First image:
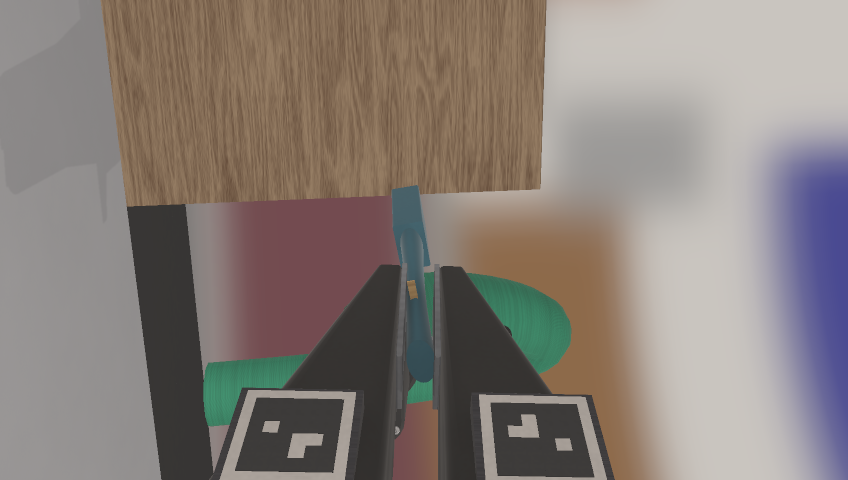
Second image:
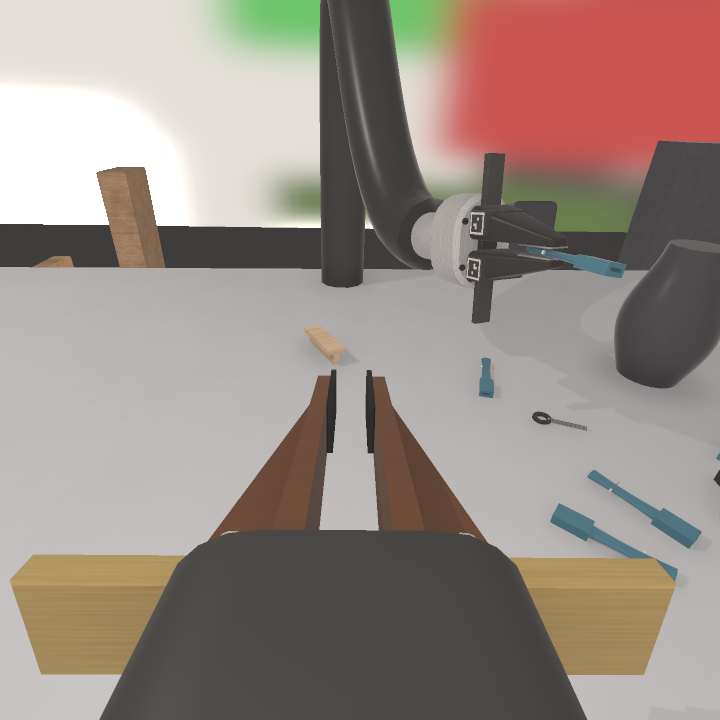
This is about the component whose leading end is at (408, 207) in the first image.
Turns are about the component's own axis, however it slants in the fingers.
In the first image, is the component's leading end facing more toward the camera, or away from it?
away

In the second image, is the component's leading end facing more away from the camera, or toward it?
toward

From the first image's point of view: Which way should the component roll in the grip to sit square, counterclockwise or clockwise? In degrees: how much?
clockwise, 11°

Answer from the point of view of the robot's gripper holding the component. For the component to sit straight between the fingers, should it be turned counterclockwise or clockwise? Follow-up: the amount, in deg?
clockwise, 11°

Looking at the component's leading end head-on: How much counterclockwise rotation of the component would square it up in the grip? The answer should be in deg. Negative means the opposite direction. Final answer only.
11
